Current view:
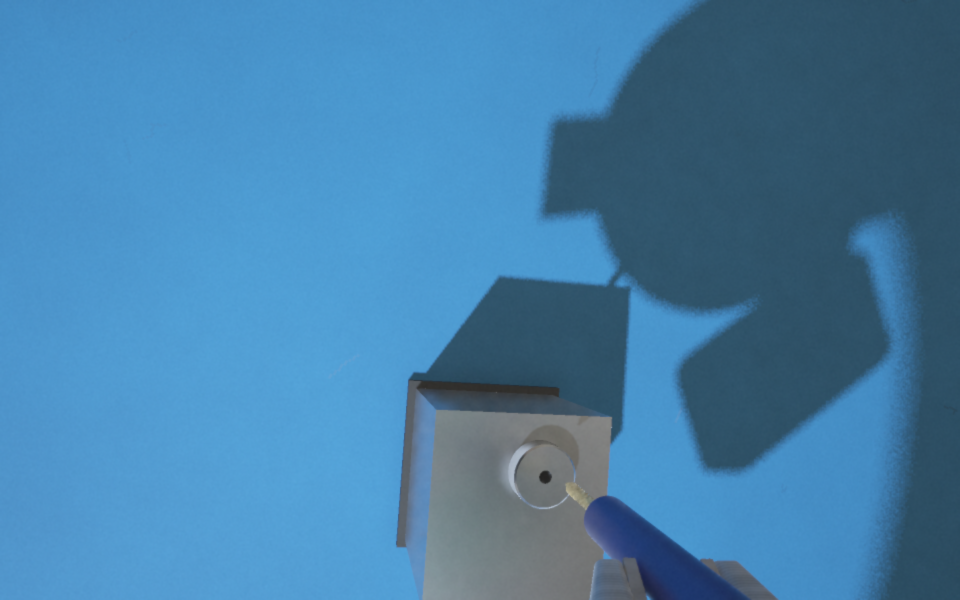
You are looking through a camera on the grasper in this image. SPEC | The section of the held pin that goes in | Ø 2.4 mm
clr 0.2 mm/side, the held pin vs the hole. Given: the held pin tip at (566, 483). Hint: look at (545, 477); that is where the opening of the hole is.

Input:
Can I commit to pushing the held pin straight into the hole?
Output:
No. Tilt the held pin's back end 3° right, pivoting on its leading end. Move the held pin 2 mm left and 1 mm down in the image. Then push it straight in.

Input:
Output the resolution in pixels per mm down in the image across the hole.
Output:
4.9

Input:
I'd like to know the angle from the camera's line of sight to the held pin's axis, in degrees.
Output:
22

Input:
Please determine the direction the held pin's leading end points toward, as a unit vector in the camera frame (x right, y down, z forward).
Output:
[-0.16, 0.03, 0.99]

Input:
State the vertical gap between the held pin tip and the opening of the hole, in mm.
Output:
8

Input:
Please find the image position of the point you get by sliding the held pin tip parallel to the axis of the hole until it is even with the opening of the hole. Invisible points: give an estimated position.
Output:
(553, 473)

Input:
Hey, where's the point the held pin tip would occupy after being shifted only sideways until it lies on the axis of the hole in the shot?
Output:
(557, 487)
